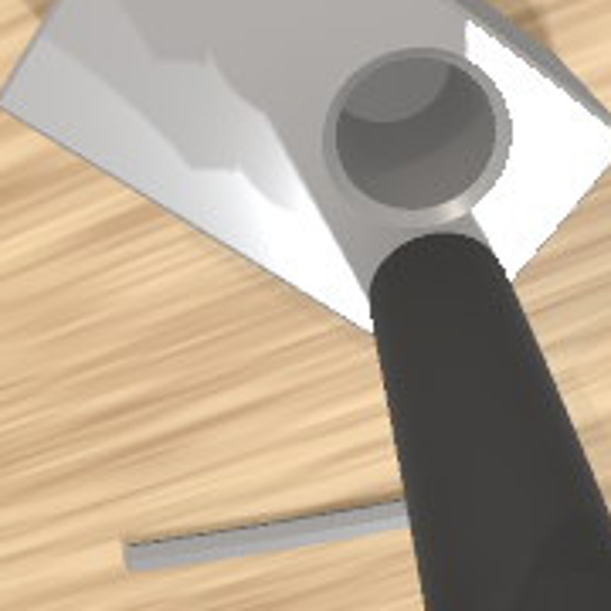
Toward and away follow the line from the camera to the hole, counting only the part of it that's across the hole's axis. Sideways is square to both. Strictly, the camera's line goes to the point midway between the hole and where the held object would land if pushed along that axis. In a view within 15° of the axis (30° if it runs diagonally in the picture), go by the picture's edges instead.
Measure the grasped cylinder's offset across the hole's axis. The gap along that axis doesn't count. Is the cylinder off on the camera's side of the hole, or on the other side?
the other side
